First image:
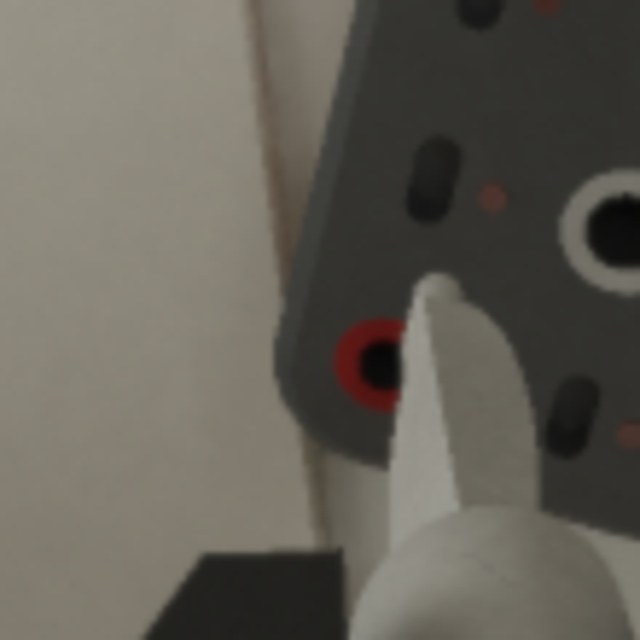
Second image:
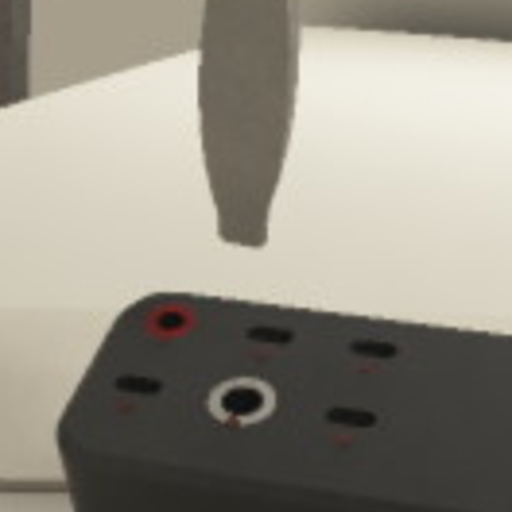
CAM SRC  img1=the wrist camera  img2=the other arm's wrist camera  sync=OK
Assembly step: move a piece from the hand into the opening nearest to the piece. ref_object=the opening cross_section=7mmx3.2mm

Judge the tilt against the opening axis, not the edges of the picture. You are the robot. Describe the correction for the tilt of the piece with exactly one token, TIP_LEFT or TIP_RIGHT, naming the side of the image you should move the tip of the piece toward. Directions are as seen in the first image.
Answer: TIP_RIGHT
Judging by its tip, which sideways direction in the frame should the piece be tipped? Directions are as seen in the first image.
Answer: Right
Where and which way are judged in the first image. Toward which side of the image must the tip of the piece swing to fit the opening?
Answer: Right
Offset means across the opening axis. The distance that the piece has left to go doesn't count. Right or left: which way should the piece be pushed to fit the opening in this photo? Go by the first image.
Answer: It should be pushed to the left.
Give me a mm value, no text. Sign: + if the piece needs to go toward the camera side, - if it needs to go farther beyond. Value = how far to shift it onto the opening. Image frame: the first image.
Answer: 2
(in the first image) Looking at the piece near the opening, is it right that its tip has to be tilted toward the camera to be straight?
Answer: Yes
